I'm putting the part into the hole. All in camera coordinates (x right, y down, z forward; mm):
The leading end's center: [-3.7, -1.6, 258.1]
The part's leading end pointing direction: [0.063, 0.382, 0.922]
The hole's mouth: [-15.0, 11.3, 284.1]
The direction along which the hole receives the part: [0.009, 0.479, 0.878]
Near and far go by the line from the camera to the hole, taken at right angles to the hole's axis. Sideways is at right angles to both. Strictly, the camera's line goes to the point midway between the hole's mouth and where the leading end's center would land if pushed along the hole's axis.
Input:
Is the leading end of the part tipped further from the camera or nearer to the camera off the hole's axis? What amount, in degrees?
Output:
further, 6°

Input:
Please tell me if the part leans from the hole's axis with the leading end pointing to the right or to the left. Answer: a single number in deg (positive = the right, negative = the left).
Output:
4

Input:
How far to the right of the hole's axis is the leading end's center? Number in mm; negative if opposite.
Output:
11.4

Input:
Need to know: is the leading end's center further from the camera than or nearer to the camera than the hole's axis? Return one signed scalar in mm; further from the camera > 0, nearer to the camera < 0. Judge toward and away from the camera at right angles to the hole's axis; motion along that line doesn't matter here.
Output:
-2.1
